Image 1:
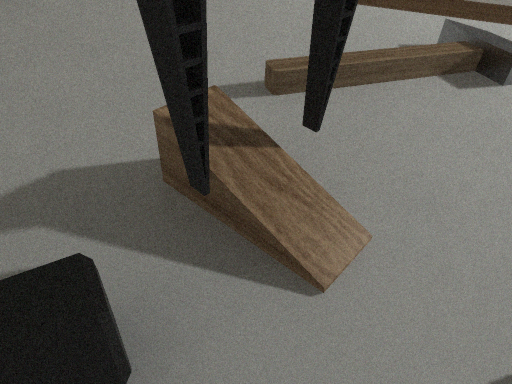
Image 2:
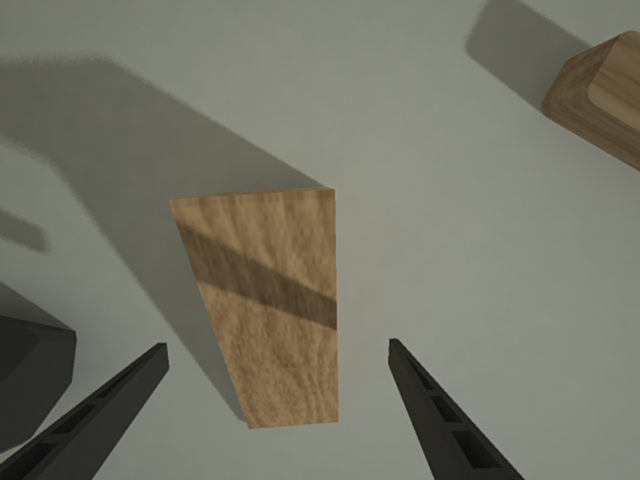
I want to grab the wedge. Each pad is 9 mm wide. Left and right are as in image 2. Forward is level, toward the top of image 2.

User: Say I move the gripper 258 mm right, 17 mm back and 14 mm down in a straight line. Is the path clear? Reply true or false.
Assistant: false
